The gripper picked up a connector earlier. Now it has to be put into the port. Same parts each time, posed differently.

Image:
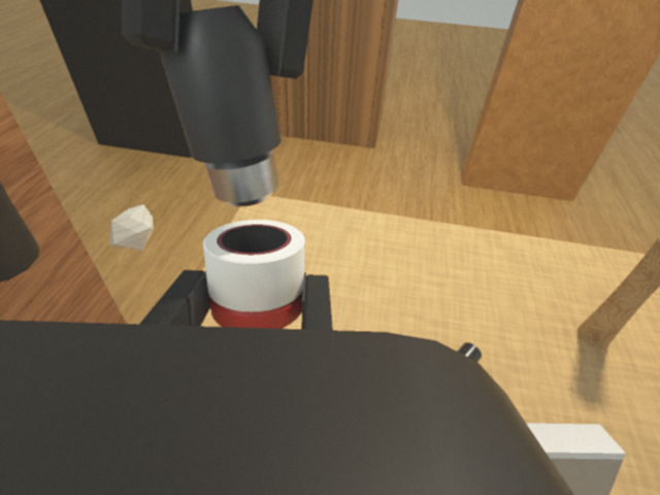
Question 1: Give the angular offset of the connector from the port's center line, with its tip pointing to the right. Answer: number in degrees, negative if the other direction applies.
10

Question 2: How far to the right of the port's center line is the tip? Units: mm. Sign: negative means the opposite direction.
-0.9

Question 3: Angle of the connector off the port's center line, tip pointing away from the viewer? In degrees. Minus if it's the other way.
5
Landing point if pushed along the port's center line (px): (251, 235)
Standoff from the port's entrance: 11.6 mm

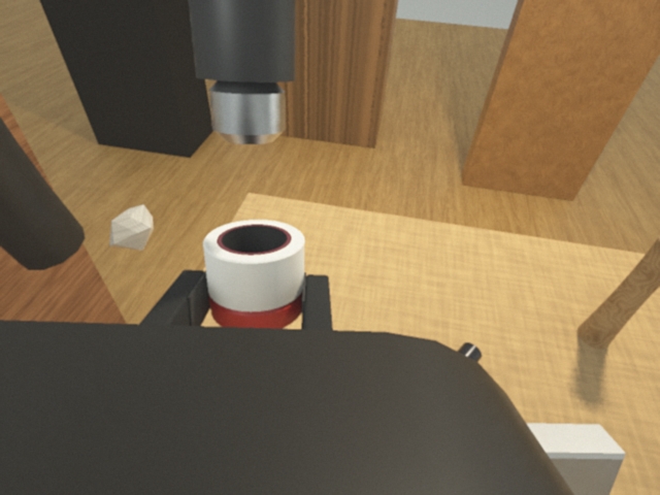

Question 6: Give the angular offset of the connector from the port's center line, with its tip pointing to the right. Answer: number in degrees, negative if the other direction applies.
0

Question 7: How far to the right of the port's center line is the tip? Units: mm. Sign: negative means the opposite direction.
0.0

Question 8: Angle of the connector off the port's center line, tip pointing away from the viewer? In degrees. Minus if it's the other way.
0
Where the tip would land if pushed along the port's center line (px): (254, 238)
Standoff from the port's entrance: 27.3 mm

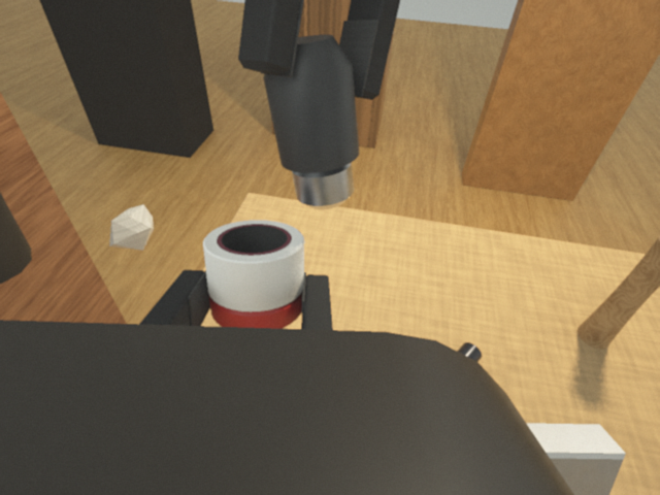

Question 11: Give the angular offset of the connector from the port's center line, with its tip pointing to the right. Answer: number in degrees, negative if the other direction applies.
10

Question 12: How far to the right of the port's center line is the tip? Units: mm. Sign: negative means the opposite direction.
20.8

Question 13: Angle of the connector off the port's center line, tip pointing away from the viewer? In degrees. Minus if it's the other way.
7
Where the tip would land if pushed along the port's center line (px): (325, 221)
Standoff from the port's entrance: 7.2 mm
